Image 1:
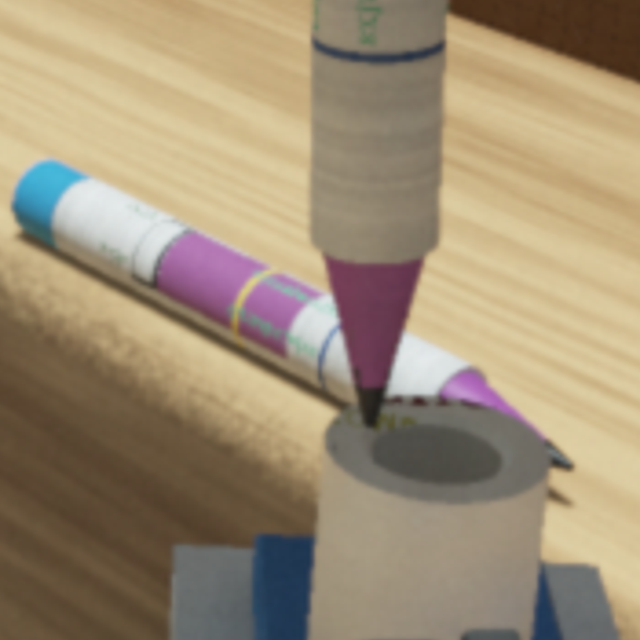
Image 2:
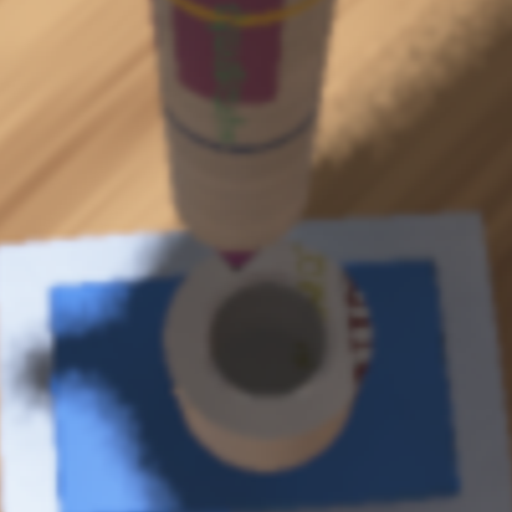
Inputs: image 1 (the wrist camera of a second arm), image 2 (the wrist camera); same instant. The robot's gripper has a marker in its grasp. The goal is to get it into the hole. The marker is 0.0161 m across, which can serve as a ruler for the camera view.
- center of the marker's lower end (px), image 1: (370, 425)
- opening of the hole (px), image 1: (437, 446)
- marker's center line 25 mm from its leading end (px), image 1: (374, 244)
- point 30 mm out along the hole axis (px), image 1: (457, 234)
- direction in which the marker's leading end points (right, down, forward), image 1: [0.02, 0.94, 0.35]
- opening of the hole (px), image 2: (268, 336)
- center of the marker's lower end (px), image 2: (237, 266)
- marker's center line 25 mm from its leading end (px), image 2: (238, 191)
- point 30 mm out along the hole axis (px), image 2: (270, 272)
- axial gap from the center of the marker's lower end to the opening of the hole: 5 mm
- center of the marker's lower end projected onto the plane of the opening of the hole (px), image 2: (237, 276)
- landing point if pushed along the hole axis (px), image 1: (367, 457)
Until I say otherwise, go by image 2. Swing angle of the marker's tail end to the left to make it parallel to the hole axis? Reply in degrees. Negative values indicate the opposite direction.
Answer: 1
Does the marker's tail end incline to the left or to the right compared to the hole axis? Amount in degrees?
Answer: right, 1°
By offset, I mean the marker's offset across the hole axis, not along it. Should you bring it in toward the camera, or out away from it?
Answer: In toward the camera
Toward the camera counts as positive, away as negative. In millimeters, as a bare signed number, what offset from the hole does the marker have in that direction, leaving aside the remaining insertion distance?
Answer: -9
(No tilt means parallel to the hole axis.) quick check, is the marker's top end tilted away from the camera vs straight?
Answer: yes
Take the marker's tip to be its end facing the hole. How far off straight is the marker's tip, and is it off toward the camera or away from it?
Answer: 3°, toward the camera
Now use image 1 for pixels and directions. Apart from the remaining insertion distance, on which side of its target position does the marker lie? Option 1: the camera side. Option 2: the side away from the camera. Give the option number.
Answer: 1
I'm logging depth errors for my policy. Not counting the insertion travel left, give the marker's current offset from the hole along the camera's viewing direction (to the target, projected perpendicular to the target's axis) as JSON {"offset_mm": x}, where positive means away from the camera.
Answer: {"offset_mm": -5}
